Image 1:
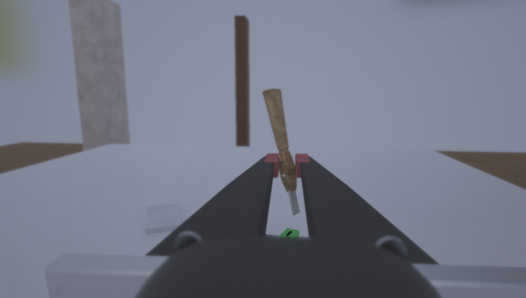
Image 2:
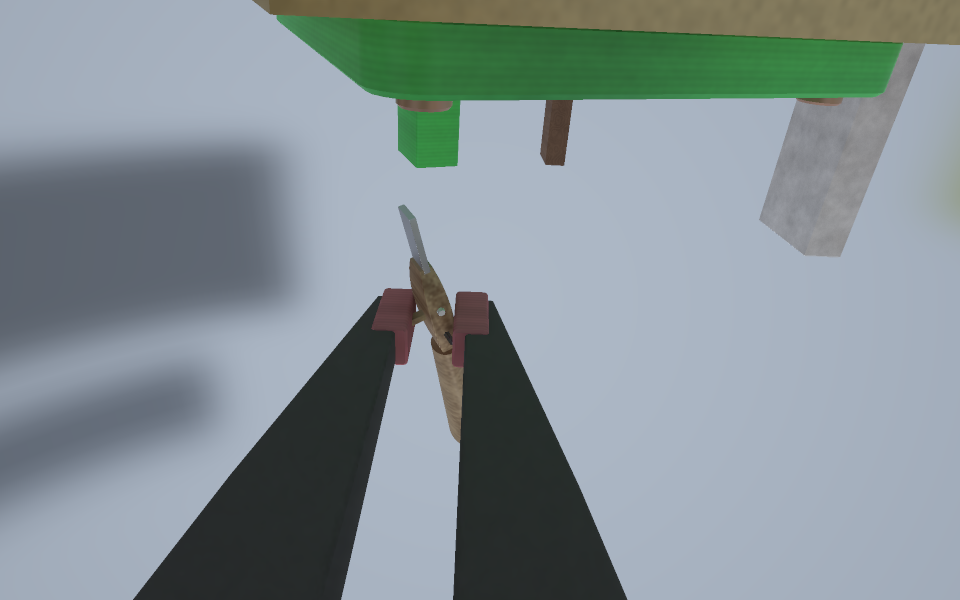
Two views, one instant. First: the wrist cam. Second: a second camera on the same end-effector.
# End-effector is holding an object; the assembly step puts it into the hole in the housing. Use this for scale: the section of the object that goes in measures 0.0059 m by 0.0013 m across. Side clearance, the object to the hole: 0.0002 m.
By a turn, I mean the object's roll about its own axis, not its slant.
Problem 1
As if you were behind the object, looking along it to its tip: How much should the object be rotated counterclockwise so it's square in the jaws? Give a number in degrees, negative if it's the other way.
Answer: +28
